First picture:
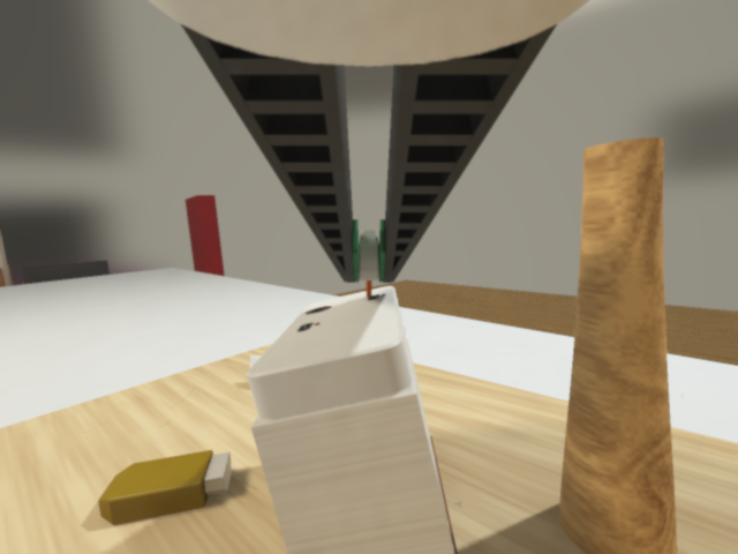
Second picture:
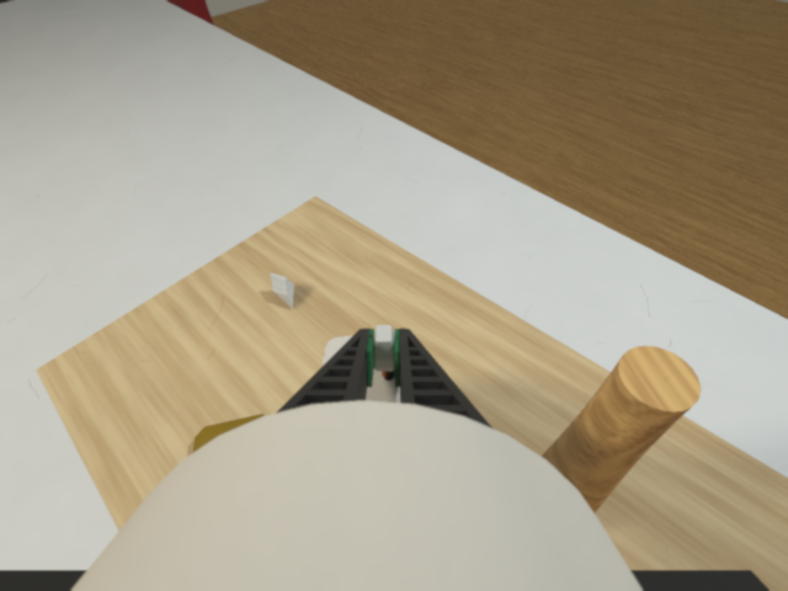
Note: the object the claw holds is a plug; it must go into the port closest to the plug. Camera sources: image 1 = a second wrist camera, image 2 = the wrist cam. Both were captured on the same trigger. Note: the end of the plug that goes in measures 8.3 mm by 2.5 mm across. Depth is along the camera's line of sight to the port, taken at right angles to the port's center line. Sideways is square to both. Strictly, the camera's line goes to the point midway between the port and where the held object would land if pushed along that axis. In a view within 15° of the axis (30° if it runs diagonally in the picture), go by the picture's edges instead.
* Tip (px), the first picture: (369, 295)
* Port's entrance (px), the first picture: (373, 297)
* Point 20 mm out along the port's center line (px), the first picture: (362, 250)
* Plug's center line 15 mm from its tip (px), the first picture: (369, 259)
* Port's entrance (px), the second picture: (389, 370)
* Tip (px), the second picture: (385, 369)
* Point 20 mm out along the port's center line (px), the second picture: (377, 344)
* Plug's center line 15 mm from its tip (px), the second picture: (384, 350)
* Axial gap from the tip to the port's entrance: 1 mm
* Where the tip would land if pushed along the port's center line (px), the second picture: (385, 370)
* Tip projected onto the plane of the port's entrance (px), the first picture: (369, 298)
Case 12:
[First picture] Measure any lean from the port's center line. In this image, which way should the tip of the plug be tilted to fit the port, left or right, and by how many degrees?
Right, 13 degrees
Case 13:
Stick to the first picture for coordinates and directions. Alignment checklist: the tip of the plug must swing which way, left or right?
right
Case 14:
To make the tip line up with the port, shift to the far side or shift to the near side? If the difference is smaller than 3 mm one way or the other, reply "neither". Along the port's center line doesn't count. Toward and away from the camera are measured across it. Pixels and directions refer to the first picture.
neither
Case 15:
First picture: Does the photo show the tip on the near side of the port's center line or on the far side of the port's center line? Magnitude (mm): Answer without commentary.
0 mm
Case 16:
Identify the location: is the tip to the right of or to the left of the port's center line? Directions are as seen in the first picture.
Left
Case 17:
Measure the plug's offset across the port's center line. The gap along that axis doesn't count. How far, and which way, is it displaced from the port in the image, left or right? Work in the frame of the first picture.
2 mm left
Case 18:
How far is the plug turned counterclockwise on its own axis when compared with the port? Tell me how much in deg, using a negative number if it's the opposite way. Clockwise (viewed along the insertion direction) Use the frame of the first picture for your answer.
2
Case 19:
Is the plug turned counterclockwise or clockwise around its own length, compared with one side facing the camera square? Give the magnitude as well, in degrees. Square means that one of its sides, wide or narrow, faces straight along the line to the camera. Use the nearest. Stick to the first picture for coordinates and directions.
0 degrees
